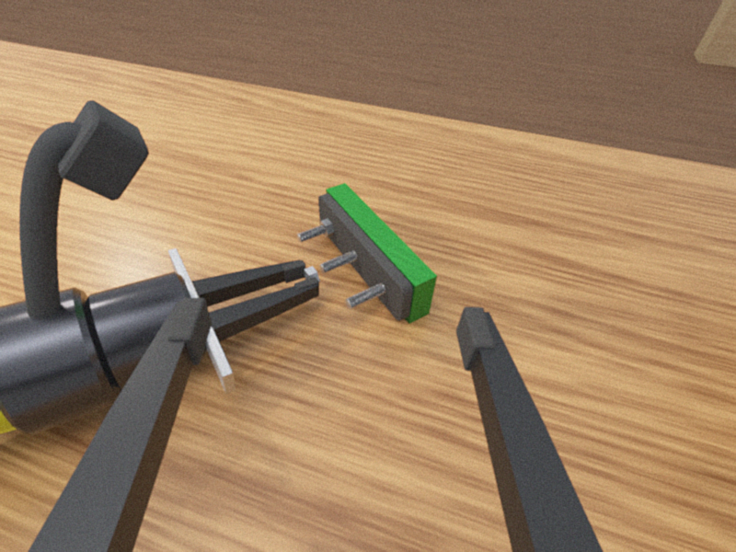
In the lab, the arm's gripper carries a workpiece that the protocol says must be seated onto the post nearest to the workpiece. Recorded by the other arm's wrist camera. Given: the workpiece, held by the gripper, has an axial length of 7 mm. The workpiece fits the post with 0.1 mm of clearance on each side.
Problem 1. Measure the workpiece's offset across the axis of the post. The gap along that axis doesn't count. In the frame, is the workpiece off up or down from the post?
down
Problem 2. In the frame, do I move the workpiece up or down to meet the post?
up
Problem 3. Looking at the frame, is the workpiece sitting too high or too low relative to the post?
Too low
